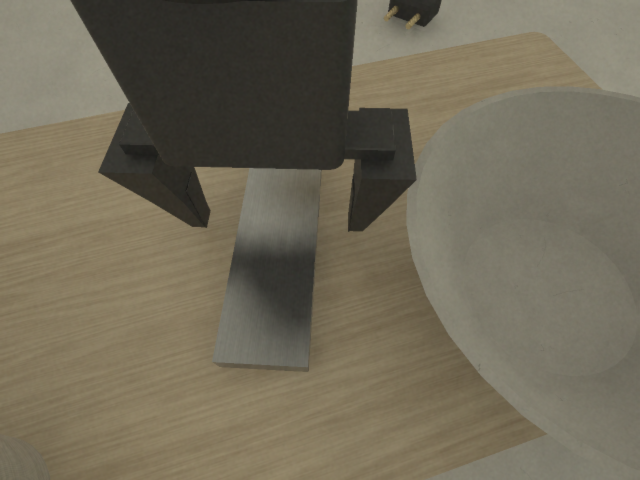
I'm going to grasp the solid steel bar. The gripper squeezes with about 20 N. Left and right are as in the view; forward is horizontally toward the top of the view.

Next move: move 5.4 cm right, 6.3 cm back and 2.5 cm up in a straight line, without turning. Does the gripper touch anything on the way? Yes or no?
Yes
